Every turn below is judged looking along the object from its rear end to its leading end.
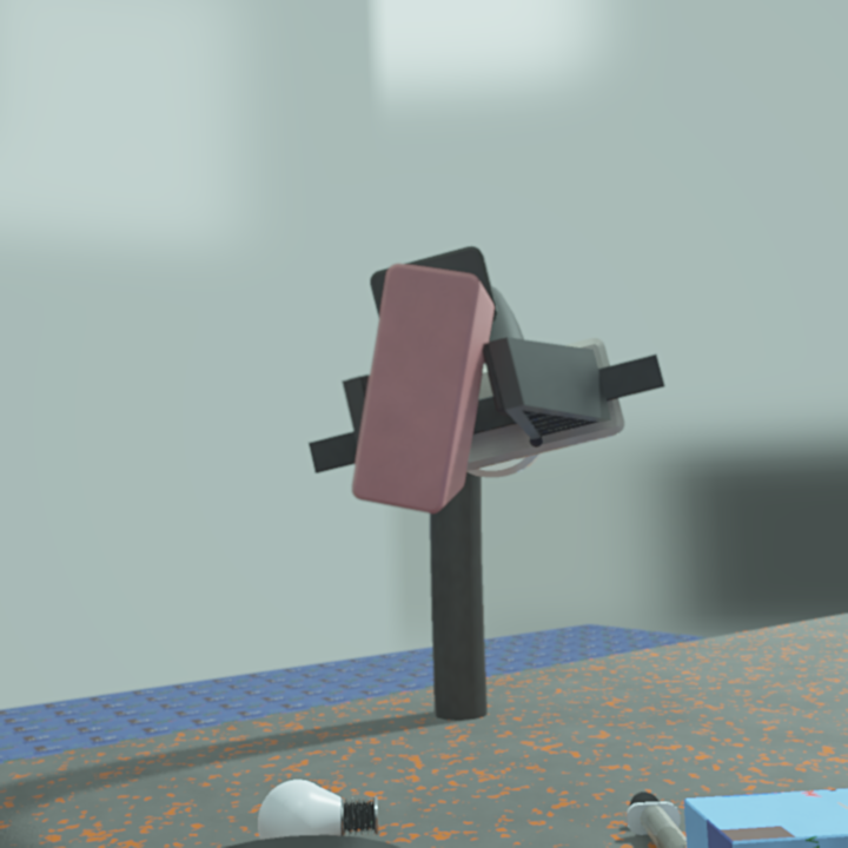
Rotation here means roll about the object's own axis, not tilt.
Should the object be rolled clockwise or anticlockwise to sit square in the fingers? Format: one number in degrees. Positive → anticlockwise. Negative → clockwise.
-24
